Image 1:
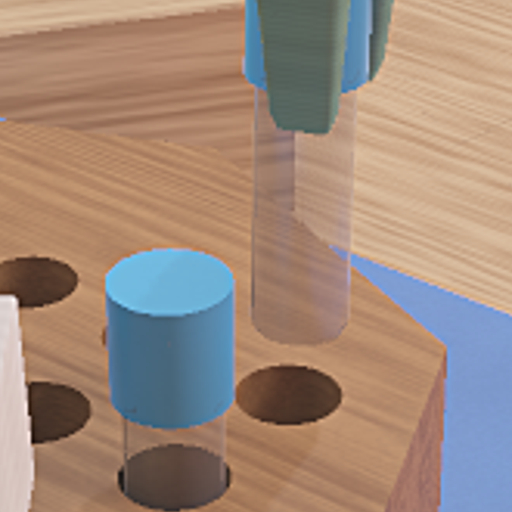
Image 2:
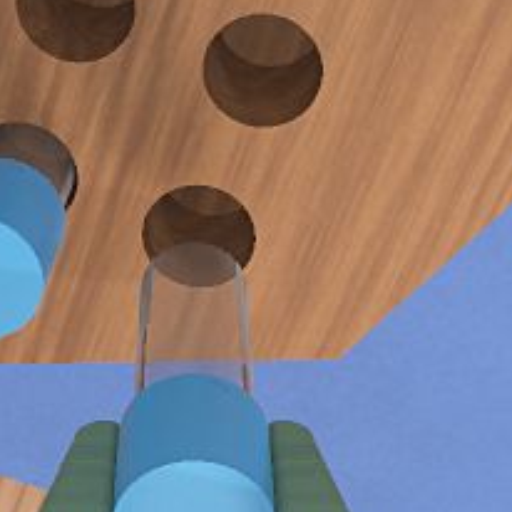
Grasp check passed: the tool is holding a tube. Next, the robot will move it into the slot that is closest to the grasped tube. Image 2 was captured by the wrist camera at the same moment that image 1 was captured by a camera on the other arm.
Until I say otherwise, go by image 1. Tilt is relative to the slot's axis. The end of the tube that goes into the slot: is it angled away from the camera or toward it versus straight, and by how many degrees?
Toward the camera, 5°
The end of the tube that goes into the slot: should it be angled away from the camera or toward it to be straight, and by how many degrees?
Away from the camera, 5°
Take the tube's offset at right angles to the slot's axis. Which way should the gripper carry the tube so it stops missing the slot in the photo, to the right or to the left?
It should carry it to the left.
